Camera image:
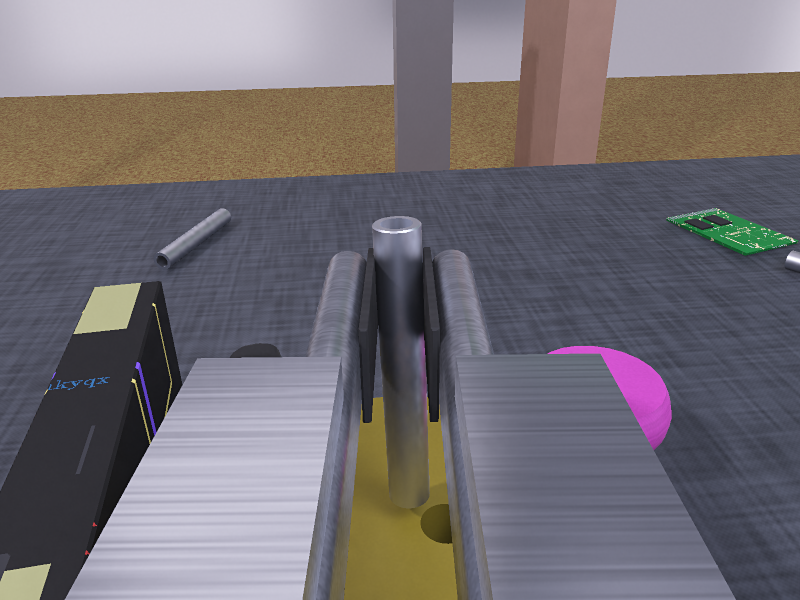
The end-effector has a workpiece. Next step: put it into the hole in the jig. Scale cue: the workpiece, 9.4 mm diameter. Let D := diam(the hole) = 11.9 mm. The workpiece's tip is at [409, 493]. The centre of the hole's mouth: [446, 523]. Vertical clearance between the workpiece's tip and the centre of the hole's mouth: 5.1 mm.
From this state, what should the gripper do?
Swing the workpiece's rear end 2 deg toward the camera, pivoting on its tip. Shift the workpiece 8.6 mm right and 3.8 mm toward the camera. Then guide it straight in.
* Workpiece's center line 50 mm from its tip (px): [400, 300]
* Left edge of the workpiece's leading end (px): [389, 493]
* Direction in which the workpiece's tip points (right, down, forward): [0.04, 0.90, 0.43]
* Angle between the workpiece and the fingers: 90 deg
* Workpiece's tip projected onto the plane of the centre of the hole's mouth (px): [409, 509]
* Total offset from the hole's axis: 9.4 mm
